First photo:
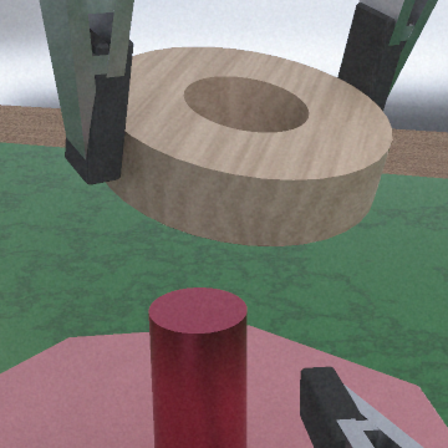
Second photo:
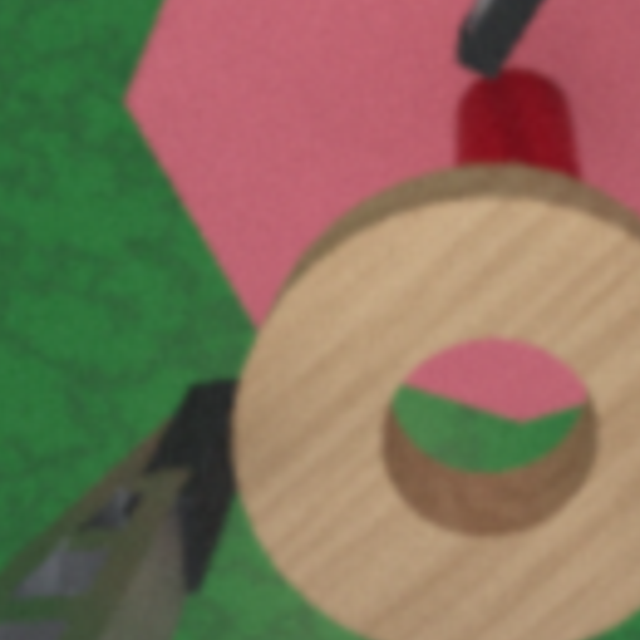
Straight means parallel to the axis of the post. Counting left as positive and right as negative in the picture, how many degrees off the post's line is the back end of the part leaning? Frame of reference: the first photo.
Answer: -9°
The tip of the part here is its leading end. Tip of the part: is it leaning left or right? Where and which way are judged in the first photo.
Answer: Left.
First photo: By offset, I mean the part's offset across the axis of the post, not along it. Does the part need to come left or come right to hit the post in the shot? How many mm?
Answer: Left, 8.8 mm
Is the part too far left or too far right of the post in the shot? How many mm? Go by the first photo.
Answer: Right, 8.8 mm
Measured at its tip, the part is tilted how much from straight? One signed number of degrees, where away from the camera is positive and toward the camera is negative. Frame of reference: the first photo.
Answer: +14°
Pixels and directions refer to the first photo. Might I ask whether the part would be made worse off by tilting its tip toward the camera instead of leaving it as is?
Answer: No
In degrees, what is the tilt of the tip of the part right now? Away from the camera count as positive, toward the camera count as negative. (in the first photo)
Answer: +14°
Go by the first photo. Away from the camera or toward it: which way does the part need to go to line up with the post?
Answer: away
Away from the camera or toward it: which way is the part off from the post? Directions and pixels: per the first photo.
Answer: toward
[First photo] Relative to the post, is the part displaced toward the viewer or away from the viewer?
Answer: Toward the viewer
